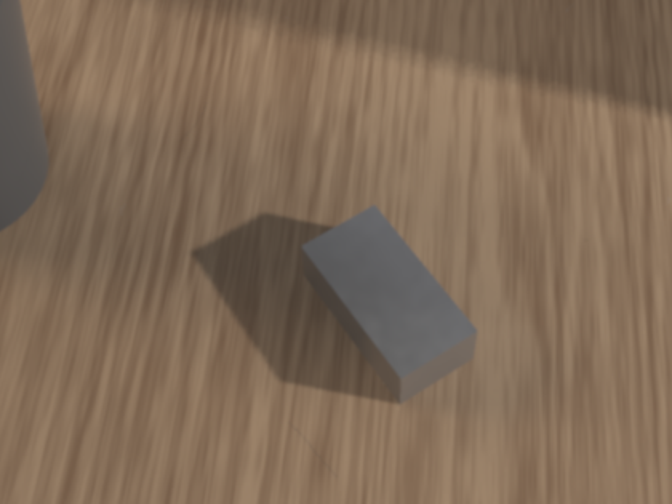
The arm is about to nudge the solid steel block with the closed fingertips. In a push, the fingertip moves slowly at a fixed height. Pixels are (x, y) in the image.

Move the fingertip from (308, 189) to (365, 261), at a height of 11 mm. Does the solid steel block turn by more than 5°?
No.
